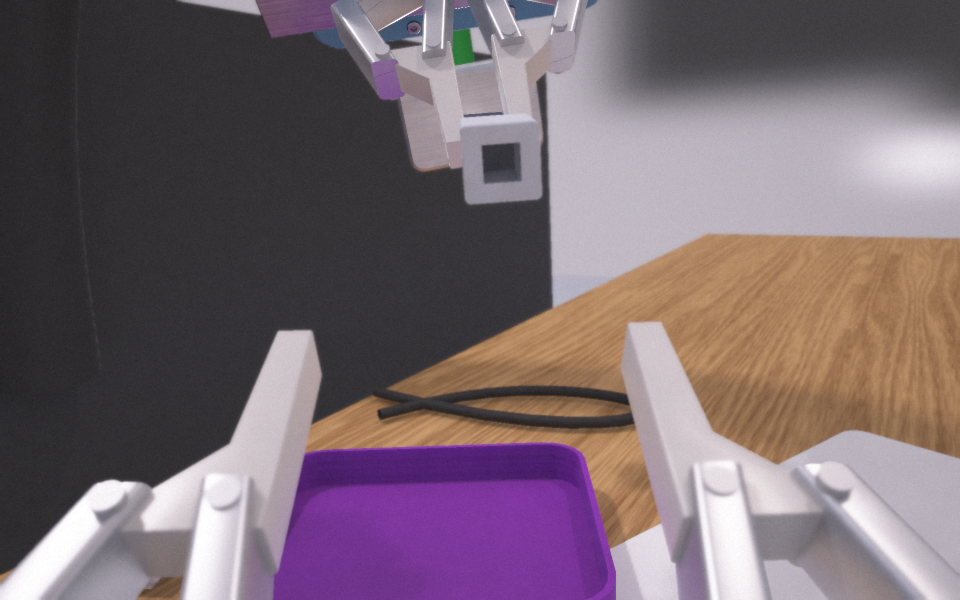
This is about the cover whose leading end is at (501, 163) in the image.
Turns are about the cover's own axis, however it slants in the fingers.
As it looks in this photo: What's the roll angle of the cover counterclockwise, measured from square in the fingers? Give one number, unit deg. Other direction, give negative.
-5

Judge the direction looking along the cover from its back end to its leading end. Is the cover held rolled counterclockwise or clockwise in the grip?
Counterclockwise

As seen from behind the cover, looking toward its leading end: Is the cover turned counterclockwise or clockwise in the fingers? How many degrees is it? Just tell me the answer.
5° counterclockwise
